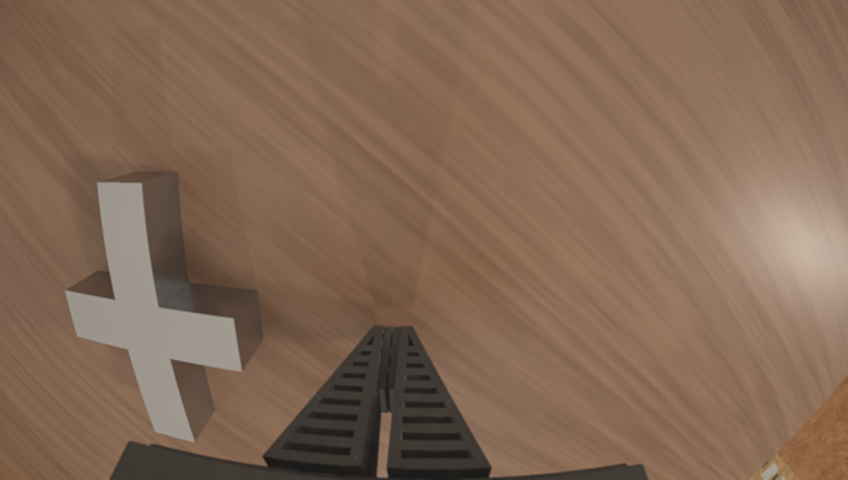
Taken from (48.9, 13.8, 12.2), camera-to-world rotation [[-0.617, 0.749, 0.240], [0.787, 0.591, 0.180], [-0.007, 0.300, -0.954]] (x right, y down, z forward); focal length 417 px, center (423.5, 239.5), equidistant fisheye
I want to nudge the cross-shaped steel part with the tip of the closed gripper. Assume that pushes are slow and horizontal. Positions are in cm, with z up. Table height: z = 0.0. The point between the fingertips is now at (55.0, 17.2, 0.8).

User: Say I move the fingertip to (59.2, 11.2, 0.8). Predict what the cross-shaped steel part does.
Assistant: It slides along with almost no turn.

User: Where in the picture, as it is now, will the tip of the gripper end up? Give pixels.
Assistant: (188, 316)

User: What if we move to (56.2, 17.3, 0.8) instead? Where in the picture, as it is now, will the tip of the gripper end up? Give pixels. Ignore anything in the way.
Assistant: (375, 365)

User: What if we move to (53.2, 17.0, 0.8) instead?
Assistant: (422, 296)
